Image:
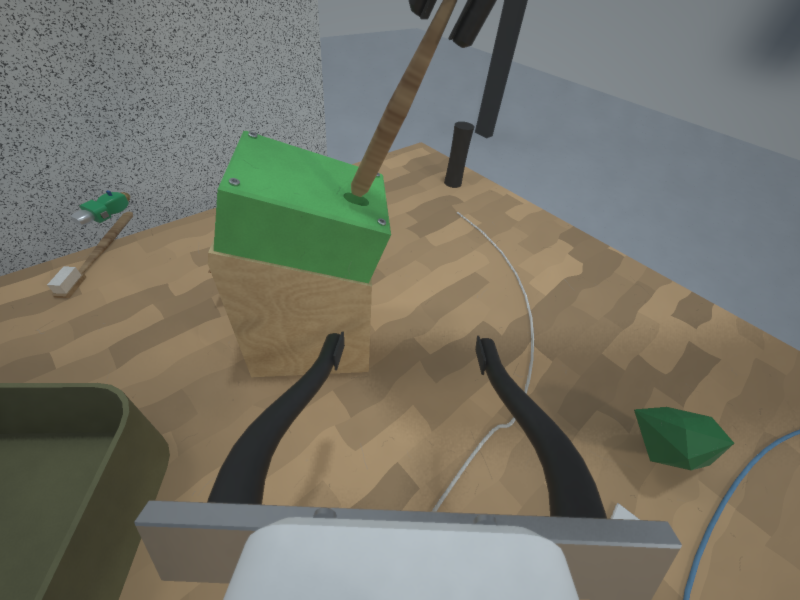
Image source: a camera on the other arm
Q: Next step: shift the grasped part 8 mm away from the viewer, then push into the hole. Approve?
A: Not yet. Swing the grasped part's back end 5° to the left, pivoting on its leading end. Then make that move, and slide it straight in.

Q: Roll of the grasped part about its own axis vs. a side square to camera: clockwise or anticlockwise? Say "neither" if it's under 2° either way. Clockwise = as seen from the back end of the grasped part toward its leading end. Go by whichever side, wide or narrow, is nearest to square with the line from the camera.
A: anticlockwise

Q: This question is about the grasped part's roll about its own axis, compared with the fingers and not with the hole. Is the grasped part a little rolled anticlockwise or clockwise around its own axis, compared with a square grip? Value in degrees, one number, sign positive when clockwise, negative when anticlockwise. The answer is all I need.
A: -26
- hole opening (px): (356, 199)
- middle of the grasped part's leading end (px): (356, 193)
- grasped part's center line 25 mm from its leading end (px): (377, 150)
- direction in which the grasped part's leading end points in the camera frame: [-0.46, 0.61, 0.64]
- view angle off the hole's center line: 60°
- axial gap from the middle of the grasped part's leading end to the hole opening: 7 mm
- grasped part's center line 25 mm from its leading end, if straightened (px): (373, 147)
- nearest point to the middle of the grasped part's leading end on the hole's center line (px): (360, 187)
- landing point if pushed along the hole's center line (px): (352, 206)
